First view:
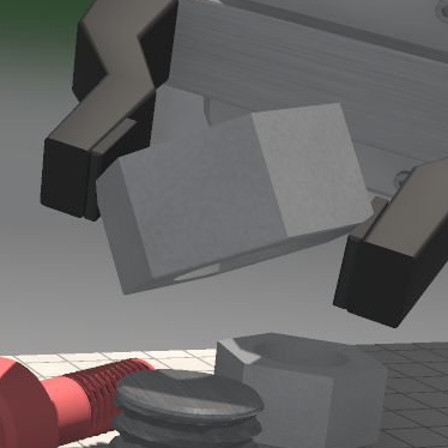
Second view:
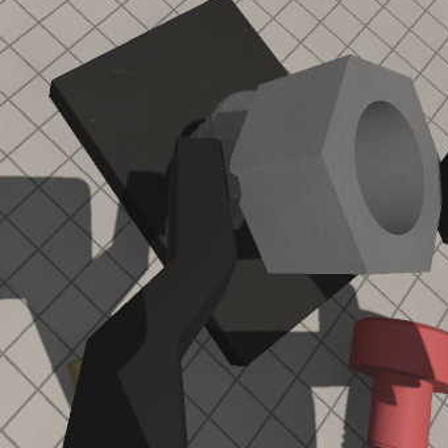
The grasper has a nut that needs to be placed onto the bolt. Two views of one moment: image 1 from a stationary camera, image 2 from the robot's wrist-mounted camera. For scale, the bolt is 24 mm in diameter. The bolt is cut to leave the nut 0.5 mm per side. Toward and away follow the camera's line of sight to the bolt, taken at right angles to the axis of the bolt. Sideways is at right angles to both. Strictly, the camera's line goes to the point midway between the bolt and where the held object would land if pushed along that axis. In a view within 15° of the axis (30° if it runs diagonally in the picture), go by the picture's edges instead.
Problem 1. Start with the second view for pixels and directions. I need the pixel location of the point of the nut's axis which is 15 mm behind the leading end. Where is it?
[363, 171]
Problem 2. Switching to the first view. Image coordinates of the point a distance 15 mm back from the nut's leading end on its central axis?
[220, 175]
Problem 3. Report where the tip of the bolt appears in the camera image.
[189, 388]
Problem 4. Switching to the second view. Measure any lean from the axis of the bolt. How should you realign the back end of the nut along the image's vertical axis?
Tilt it up
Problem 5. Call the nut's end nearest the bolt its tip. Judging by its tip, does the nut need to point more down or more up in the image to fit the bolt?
down
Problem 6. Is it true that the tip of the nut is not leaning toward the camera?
No
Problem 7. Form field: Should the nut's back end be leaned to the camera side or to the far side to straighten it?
The back end should be leaned 16° to the camera side.
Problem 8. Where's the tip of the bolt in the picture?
[256, 129]
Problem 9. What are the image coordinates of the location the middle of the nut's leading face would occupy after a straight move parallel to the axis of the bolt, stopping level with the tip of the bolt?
[257, 203]
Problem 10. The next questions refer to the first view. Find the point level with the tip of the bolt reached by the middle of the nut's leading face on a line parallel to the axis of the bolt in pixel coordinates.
[234, 363]
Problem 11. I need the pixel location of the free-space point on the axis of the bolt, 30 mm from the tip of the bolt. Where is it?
[208, 202]
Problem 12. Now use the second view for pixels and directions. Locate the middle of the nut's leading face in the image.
[295, 181]
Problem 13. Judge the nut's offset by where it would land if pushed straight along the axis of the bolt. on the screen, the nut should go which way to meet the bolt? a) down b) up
b
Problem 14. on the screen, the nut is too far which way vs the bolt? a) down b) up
a
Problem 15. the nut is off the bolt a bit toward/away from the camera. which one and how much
toward, 13 mm
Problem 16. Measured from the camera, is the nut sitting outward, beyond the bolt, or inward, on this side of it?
Inward
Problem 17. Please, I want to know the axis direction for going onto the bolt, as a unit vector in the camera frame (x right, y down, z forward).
[-0.18, 0.30, 0.94]
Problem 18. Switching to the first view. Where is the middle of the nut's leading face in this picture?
[245, 259]
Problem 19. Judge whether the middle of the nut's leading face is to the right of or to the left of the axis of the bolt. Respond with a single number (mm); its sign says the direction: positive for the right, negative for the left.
7
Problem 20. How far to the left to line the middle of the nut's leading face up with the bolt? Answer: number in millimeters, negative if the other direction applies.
7
